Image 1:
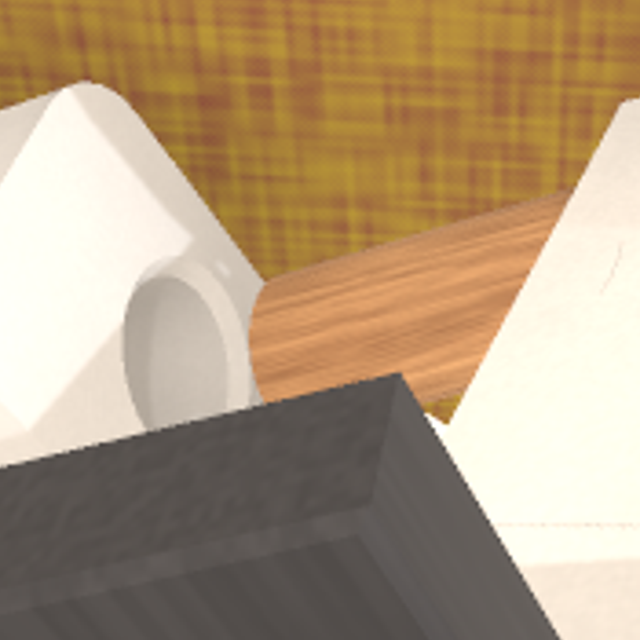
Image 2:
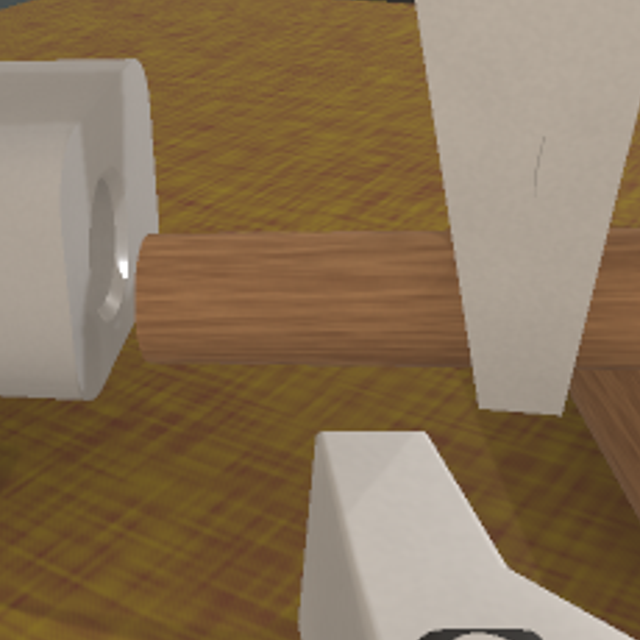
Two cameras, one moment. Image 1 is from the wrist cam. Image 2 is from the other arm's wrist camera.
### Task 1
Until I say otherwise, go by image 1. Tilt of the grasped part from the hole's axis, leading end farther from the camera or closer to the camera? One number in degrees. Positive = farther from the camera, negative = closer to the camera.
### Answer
1

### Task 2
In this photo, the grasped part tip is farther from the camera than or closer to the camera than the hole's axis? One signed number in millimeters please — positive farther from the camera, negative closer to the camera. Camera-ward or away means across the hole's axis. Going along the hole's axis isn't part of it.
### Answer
8.1

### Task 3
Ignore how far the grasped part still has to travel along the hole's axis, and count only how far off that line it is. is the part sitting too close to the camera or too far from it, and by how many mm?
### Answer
too far from the camera, 8.1 mm

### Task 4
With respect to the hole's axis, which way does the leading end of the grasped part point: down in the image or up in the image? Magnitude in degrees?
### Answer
Up, 1°
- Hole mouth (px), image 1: [190, 359]
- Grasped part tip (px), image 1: [295, 353]
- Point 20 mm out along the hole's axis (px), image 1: [365, 304]
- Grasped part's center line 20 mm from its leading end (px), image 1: [465, 305]
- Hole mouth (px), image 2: [110, 243]
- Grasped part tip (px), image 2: [150, 298]
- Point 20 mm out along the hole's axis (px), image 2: [257, 246]
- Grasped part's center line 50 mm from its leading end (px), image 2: [557, 298]
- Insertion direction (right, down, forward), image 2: [-0.97, -0.01, 0.25]
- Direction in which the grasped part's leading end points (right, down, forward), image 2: [-0.96, 0.01, 0.26]
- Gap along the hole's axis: 6.8 mm
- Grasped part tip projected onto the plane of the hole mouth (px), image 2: [99, 296]
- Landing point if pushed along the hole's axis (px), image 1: [239, 371]
